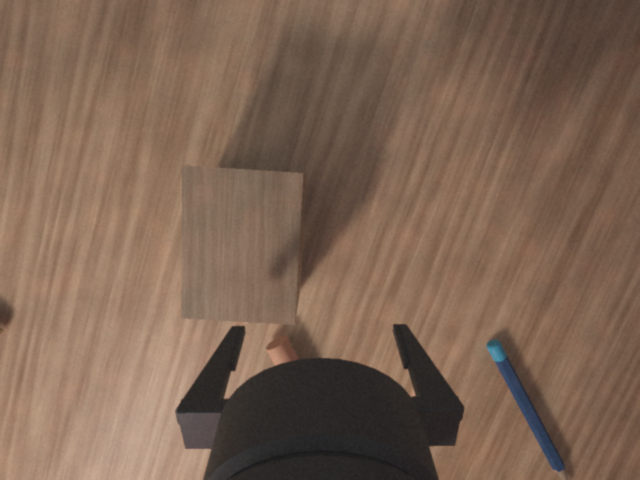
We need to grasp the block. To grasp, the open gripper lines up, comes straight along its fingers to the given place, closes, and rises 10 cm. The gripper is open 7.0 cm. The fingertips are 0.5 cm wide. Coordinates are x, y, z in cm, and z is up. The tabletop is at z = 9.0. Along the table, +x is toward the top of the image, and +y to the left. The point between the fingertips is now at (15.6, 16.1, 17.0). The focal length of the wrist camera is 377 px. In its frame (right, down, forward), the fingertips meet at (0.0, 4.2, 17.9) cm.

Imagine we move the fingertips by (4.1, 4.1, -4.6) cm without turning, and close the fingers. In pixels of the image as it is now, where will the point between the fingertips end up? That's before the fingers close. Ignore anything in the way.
(248, 228)

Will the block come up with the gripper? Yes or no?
Yes

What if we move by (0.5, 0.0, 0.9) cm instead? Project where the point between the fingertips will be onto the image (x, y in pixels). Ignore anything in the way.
(319, 325)
